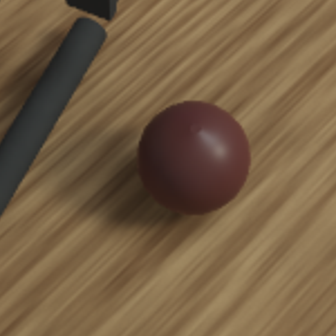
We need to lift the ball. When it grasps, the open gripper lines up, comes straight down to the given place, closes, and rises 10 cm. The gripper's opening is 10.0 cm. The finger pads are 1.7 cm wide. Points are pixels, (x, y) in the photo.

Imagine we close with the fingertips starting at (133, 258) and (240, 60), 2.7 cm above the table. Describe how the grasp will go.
It's held firmly, and lifts cleanly.
